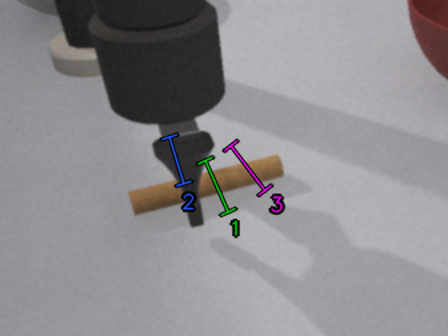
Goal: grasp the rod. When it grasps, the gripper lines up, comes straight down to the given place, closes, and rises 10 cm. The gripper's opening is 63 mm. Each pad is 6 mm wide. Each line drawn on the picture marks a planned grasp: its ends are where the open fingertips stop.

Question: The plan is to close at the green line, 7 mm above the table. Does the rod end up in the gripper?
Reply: Yes.
